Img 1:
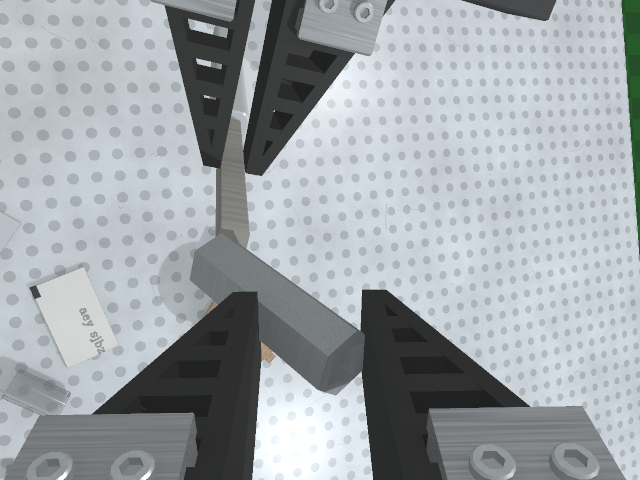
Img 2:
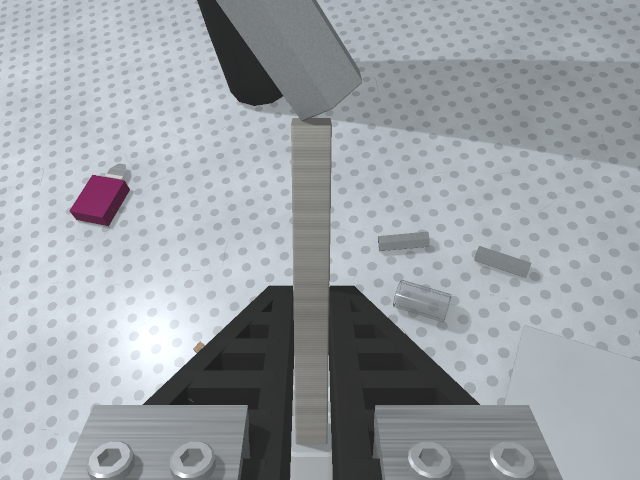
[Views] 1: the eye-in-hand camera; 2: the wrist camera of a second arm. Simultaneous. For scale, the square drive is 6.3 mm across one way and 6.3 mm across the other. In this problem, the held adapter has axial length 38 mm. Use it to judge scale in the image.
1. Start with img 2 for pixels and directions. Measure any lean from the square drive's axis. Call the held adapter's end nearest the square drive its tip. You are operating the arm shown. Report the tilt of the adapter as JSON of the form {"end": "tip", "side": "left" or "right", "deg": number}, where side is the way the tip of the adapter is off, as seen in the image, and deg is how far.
{"end": "tip", "side": "right", "deg": 34}
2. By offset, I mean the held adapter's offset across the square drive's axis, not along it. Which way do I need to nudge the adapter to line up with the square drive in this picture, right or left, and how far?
Left, 3.2 mm
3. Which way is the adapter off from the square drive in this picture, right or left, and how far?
Right, 3.2 mm
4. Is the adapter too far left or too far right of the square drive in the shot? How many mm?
Right, 3.2 mm
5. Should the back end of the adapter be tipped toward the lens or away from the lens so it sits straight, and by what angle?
Away from the lens, 10°
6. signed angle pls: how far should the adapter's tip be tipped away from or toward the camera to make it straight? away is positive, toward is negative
-10°
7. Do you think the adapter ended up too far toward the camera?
No
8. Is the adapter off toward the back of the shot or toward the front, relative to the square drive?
Toward the back
